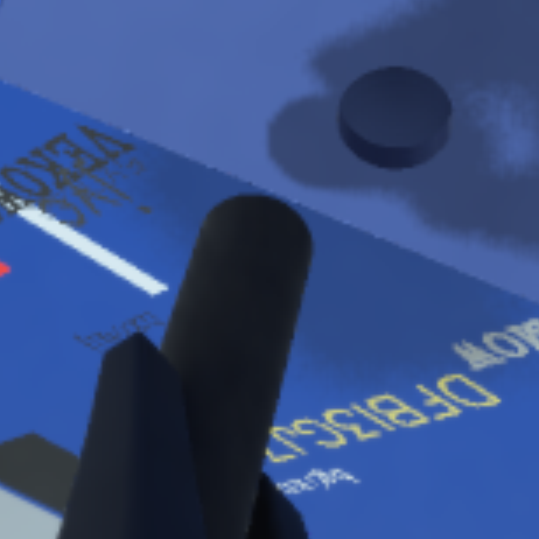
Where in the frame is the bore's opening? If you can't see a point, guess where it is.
(395, 119)
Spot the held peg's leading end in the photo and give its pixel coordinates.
(255, 244)
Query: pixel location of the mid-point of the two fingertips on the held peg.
(205, 432)
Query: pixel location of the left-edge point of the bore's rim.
(337, 112)
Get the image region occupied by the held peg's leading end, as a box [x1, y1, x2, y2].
[198, 193, 313, 293]
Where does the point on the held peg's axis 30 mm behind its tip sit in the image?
(207, 411)
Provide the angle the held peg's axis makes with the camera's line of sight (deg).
32°
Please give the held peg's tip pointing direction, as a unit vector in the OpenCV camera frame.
[0.14, -0.57, 0.81]
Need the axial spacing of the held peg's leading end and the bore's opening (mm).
23.7 mm
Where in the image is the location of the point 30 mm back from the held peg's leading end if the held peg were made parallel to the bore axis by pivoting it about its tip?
(226, 427)
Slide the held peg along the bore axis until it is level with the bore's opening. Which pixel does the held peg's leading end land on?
(274, 129)
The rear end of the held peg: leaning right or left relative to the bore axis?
Left
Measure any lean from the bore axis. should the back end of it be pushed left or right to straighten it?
right
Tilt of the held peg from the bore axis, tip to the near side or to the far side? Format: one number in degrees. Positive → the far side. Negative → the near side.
3
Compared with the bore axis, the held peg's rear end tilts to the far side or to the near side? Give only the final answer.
Near side
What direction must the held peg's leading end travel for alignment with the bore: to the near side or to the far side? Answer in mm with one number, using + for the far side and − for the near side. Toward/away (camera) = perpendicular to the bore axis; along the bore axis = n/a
-3.0
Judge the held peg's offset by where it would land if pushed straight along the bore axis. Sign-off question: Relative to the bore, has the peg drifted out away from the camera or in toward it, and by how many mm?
Out away from the camera, 3.0 mm
